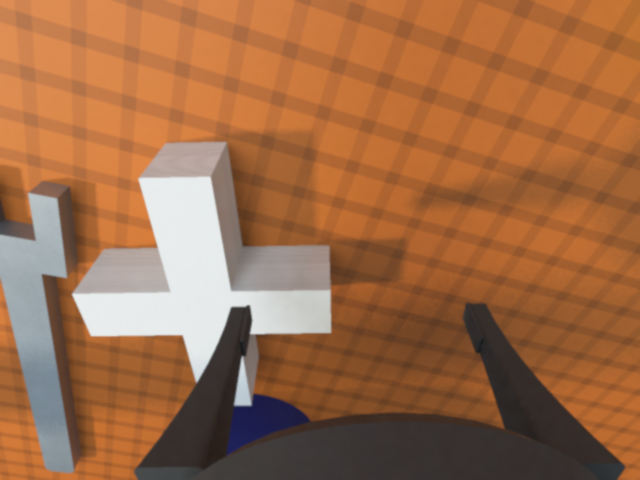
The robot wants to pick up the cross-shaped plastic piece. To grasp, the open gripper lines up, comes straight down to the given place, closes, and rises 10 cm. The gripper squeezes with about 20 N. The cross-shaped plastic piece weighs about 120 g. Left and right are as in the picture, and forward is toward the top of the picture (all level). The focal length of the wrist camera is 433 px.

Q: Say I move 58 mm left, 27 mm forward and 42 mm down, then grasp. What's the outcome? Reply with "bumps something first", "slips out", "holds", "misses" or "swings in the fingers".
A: holds

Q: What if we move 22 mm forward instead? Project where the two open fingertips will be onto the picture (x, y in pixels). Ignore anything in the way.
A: (244, 255) and (478, 252)

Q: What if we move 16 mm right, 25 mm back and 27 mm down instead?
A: (305, 310) and (473, 308)
